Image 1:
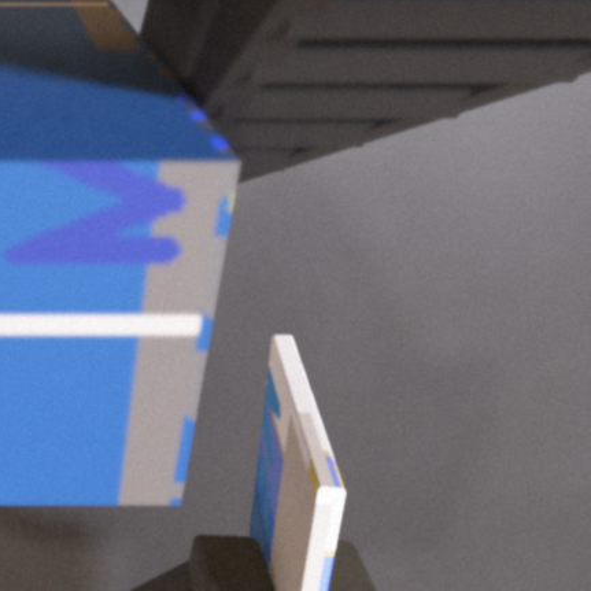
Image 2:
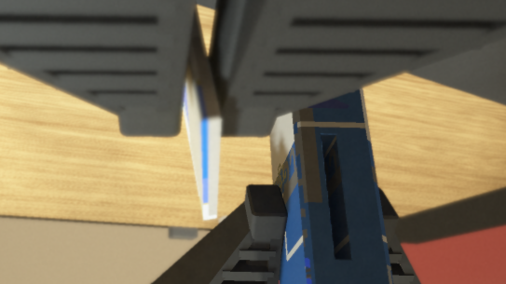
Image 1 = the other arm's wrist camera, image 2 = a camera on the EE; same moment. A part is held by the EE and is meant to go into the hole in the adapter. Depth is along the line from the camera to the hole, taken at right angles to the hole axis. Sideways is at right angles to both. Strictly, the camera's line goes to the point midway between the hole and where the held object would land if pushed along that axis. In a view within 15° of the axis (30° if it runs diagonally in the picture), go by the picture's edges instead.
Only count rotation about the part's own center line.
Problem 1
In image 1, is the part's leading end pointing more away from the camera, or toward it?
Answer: toward
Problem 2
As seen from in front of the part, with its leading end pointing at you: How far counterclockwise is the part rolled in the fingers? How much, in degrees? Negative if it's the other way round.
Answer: -8
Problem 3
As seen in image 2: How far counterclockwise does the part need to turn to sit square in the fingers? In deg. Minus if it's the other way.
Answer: -8
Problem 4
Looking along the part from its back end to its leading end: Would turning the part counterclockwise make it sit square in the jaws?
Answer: no
